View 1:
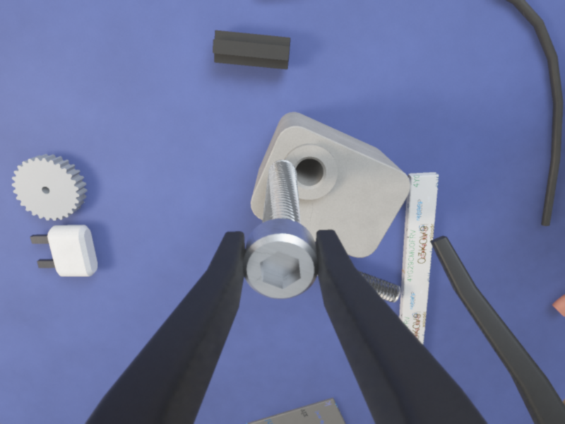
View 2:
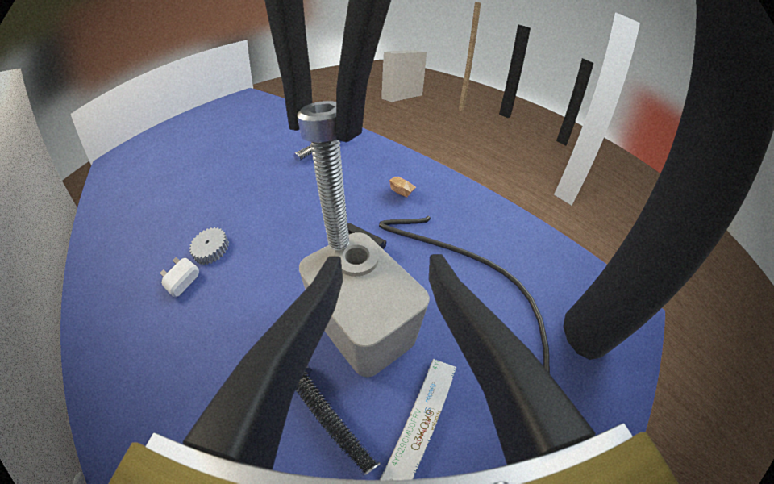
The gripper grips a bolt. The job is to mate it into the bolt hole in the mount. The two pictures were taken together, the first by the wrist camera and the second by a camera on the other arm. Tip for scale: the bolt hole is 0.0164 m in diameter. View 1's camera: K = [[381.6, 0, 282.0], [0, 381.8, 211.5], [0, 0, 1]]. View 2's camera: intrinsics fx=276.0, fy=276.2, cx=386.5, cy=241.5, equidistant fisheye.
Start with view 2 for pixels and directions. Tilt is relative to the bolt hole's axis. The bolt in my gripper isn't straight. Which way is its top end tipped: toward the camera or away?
Toward the camera.

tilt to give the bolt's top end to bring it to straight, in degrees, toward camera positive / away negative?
-2.1°

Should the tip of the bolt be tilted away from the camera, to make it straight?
No

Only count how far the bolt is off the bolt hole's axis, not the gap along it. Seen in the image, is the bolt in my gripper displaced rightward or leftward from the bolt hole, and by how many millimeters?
Leftward, 11.7 mm

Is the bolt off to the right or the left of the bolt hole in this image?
The left

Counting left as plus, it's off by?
11.7 mm

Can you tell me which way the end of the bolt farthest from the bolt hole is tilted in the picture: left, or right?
Left

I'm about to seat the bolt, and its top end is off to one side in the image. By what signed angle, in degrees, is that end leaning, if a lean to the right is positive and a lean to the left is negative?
-1.6°

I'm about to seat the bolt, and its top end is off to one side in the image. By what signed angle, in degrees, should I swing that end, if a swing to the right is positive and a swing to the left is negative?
1.6°

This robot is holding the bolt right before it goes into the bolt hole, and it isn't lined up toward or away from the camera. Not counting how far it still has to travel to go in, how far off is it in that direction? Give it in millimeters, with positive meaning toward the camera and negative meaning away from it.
-10.0 mm

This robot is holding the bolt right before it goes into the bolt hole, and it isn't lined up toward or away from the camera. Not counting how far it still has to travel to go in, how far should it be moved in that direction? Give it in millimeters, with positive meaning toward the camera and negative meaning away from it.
+10.0 mm

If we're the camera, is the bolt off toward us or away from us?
away from us
